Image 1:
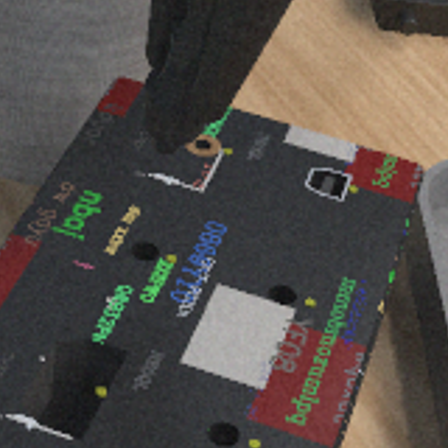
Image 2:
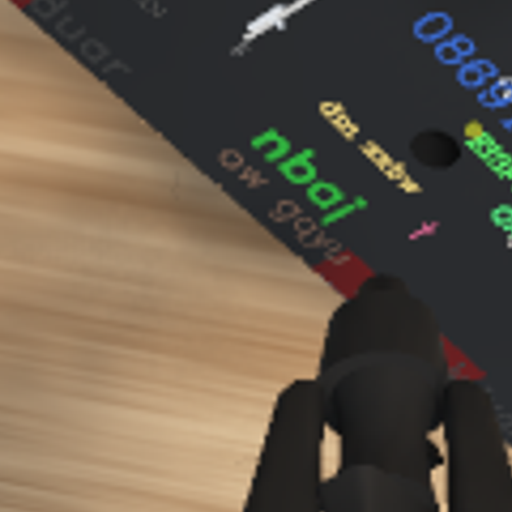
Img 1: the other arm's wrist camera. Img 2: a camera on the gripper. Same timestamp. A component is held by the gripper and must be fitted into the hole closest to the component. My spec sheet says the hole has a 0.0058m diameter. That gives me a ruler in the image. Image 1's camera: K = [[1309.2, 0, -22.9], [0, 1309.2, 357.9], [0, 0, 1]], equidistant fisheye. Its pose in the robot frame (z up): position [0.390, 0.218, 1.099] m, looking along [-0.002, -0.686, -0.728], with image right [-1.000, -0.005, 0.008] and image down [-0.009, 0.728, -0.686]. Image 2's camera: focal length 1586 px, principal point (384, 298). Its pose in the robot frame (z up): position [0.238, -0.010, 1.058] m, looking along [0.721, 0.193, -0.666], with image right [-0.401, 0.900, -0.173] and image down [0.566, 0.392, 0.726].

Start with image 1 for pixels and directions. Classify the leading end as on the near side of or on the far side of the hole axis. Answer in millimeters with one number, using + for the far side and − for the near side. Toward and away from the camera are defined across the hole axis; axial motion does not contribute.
2.7
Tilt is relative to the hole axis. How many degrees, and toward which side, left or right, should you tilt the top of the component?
7 degrees, left
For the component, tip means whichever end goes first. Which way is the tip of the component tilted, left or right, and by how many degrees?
Left, 7 degrees
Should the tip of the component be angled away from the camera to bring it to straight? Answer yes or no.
no
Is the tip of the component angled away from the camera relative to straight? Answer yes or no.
yes
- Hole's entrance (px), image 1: (144, 251)
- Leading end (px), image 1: (164, 144)
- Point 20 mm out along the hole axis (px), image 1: (154, 173)
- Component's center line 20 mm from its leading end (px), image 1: (188, 67)
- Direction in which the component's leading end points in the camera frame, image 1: [-0.11, 0.57, 0.81]
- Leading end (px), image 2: (383, 292)
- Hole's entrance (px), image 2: (435, 149)
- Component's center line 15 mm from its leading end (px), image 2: (383, 403)
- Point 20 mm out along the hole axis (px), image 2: (406, 275)
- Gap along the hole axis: 25.2 mm
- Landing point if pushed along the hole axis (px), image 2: (422, 131)
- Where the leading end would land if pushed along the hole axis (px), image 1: (152, 243)
